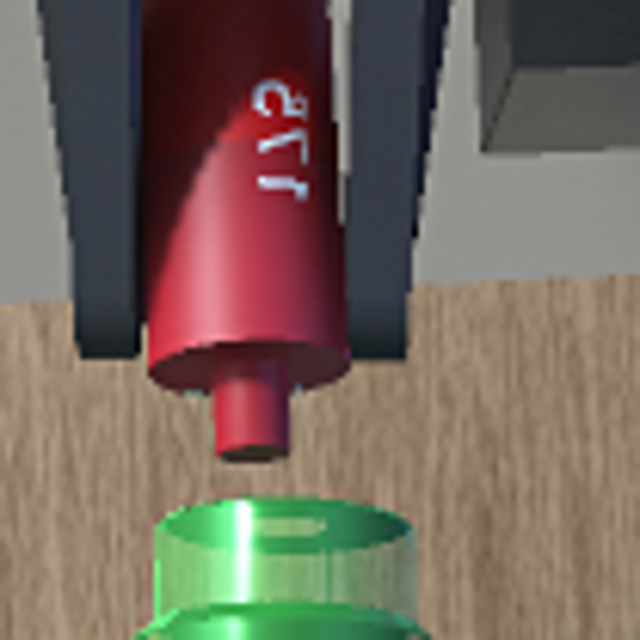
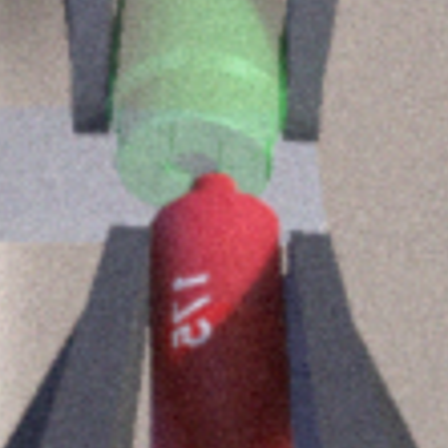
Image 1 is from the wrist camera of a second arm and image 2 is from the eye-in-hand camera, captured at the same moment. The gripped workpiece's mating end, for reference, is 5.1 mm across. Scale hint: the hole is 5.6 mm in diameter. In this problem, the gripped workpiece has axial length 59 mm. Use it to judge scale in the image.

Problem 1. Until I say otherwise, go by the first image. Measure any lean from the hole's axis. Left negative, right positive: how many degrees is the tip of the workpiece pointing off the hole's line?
3°
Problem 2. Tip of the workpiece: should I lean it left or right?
Left.
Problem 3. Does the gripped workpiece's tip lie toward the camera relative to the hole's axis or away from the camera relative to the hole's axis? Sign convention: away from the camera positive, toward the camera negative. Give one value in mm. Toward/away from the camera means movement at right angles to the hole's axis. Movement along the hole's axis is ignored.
-2.3
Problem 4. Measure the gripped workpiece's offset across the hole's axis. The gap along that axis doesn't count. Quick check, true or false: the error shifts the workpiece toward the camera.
True
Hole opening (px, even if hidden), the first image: x=285, y=526
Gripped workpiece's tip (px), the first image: x=254, y=455
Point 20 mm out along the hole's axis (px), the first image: x=288, y=243
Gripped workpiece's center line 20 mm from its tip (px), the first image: x=240, y=170
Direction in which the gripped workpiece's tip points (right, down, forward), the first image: [0.05, 0.97, -0.22]
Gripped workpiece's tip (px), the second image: x=212, y=187
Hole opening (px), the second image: x=193, y=169
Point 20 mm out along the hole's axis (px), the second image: x=186, y=324
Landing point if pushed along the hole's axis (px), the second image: x=213, y=156
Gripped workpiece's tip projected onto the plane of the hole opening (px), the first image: x=253, y=518
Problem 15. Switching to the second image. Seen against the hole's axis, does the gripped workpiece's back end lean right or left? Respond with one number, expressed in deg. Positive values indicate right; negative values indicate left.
+3
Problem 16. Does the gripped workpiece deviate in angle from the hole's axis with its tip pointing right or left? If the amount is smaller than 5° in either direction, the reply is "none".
none
